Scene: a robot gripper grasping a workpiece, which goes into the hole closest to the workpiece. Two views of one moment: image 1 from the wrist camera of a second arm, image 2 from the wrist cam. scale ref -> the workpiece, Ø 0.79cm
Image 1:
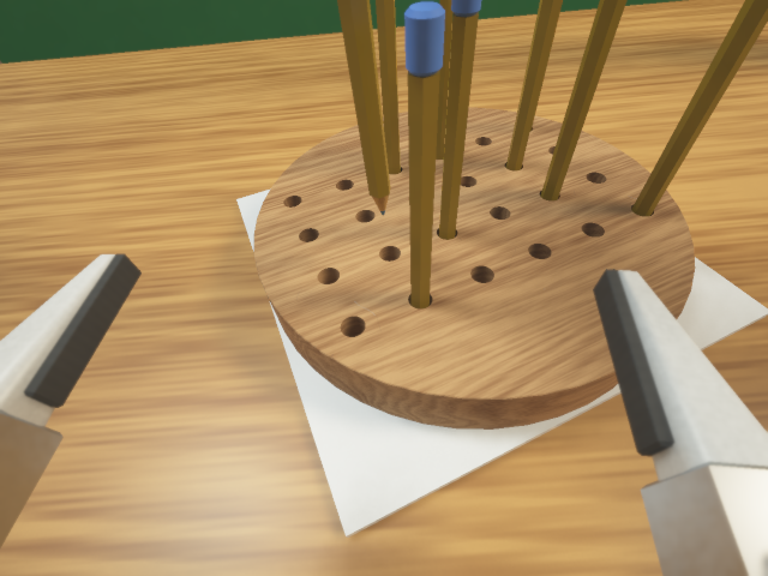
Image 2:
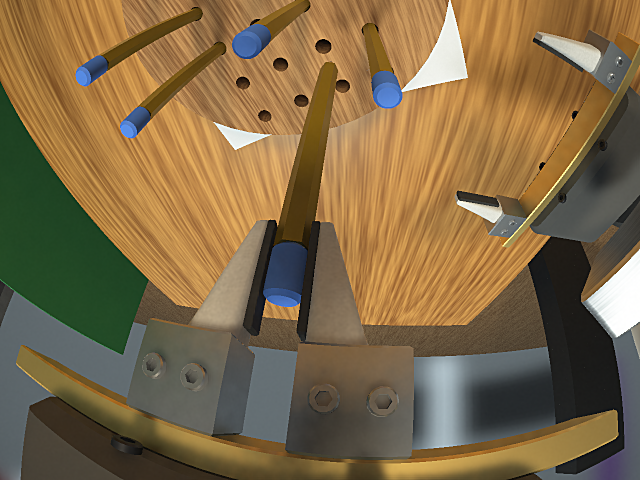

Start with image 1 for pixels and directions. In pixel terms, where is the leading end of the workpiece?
[383, 214]
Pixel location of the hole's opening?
[390, 253]
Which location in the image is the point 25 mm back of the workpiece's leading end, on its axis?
[374, 151]
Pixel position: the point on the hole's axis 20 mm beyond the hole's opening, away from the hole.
[387, 216]
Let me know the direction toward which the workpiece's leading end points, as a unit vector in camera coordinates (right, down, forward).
[0.11, 0.64, 0.76]
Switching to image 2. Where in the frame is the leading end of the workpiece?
[331, 61]
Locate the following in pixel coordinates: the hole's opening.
[323, 46]
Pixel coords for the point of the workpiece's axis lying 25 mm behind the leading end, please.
[326, 81]
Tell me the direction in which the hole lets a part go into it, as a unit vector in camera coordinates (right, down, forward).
[0.10, -0.81, 0.58]
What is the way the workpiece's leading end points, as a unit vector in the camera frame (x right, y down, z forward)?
[0.11, -0.83, 0.55]
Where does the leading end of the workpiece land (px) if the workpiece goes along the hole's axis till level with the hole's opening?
[334, 48]
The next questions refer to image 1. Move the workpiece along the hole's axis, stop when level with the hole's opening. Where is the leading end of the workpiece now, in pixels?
[387, 263]
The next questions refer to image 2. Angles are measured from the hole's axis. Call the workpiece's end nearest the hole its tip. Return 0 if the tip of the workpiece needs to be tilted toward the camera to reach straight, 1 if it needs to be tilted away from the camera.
1
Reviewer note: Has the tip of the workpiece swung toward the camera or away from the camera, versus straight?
The tip has swung 3° toward the camera.
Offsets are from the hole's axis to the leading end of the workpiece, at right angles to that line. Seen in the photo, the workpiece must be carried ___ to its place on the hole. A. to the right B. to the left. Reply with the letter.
B
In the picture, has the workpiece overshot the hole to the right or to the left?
It has overshot to the right.
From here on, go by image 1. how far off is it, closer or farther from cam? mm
closer, 5.8 mm
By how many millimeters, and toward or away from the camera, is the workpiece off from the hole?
5.8 mm toward the camera.
